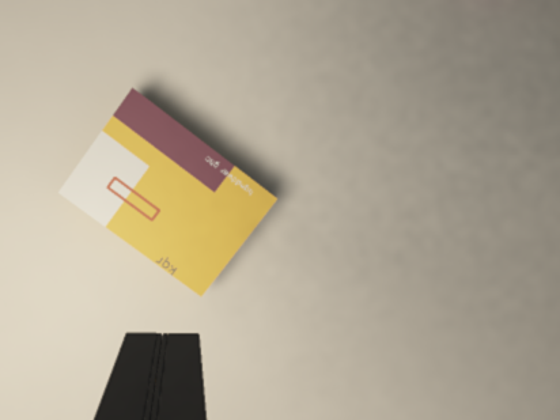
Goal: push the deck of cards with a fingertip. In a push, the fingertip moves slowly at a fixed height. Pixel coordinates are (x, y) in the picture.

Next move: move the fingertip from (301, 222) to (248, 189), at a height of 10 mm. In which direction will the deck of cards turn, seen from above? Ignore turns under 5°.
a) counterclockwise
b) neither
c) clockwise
a

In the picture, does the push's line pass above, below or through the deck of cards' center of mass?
Above it
